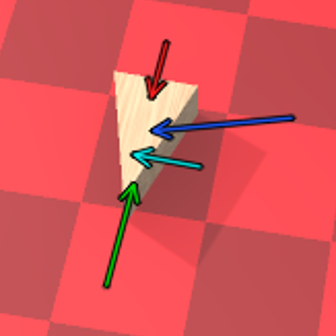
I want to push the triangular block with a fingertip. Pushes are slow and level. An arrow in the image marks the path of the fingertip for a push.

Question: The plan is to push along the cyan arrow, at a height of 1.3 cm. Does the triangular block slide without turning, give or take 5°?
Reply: No.
